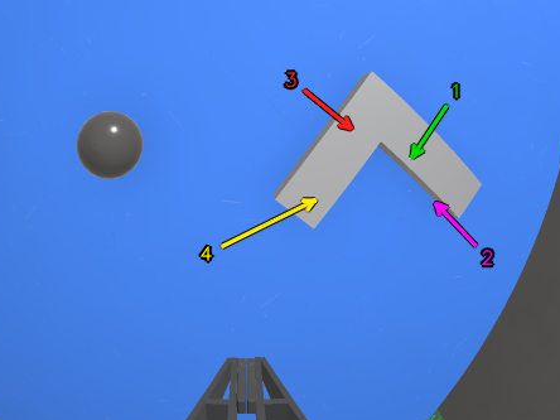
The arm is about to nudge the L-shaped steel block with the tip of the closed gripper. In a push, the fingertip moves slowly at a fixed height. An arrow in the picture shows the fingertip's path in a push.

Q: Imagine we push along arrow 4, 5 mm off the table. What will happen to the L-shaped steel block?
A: It slides along with almost no turn.
